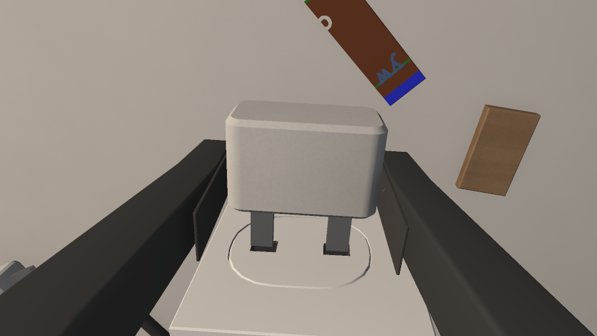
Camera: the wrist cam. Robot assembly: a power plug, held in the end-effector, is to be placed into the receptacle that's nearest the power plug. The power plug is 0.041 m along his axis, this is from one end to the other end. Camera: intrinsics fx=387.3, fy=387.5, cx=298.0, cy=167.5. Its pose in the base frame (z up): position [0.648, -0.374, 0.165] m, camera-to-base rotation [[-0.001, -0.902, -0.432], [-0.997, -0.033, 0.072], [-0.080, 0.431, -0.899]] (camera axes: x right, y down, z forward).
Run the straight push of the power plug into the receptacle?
No. Swing the power plug's tail end 3 deg left, pivoting on its leading end. Roll it 2 deg clockwise, as seen from its tail end. Shift the power plug 2.3 mm away from the camera. Then push it straight in.
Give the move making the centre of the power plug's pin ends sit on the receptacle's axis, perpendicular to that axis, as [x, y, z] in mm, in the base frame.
[0.0, -0.1, -2.4]
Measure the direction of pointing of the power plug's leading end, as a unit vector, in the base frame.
[-1.00, 0.05, 0.02]
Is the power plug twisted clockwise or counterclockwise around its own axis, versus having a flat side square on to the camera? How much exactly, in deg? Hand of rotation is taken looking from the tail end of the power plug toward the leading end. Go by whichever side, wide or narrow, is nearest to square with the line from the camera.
0 deg
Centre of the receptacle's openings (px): (300,247)
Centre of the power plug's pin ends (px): (299,245)
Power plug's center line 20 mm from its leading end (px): (302,185)
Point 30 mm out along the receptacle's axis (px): (300,157)
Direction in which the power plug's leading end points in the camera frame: [-0.05, 0.91, 0.42]
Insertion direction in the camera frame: [0.00, 0.90, 0.43]
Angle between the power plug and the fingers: 90 deg
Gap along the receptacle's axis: 2.4 mm
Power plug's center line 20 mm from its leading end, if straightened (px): (299,186)
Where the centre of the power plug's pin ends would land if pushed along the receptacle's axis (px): (299,252)
